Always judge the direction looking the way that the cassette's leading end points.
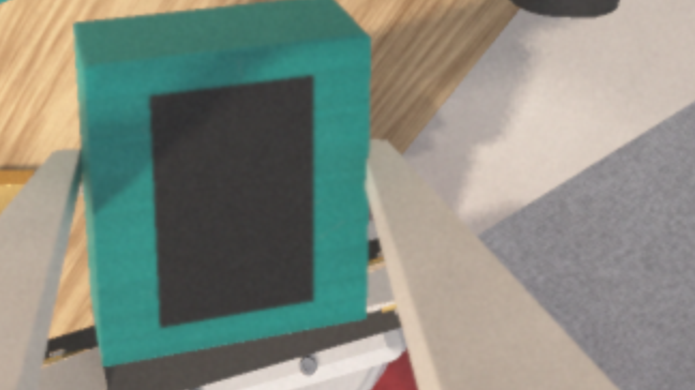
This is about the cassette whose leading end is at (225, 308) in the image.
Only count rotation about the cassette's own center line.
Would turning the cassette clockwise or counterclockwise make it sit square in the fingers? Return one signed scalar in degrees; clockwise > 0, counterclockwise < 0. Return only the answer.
+12
